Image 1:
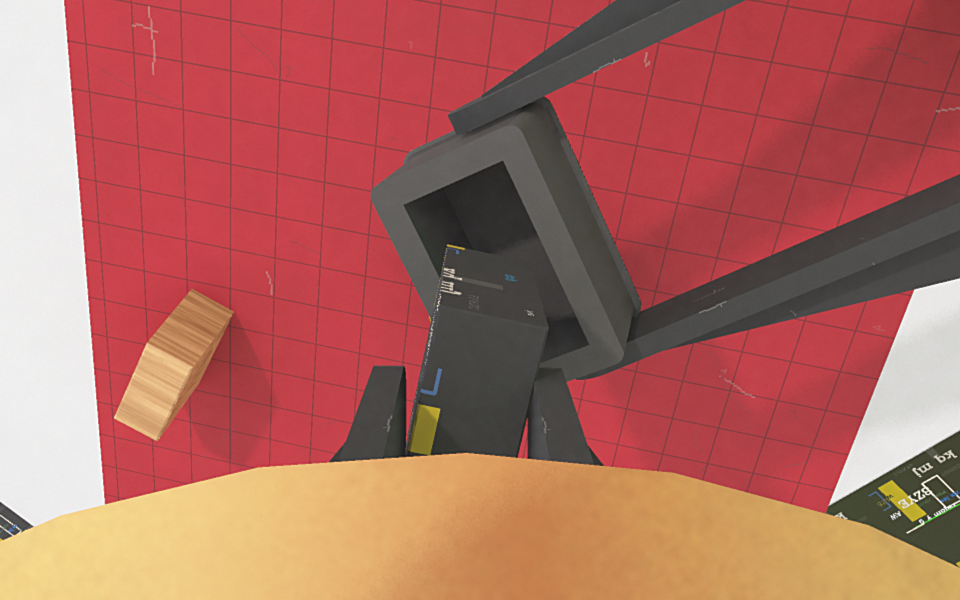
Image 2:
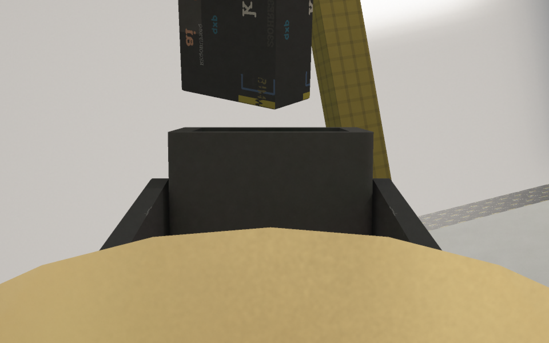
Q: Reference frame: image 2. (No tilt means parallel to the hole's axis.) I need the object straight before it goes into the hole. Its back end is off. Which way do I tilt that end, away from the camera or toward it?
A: Away from the camera.
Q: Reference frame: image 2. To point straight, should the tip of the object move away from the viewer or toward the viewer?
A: toward
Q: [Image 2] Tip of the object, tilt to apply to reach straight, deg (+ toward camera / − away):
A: 14°
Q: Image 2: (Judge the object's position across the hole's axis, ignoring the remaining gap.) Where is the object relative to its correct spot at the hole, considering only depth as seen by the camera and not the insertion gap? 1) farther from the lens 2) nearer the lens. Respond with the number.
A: 1
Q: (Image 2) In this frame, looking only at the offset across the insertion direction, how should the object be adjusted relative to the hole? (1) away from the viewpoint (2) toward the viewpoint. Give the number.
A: 2
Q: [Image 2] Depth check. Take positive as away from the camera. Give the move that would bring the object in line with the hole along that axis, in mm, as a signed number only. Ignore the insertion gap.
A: -7.6
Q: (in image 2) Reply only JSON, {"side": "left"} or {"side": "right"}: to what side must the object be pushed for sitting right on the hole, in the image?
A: {"side": "right"}
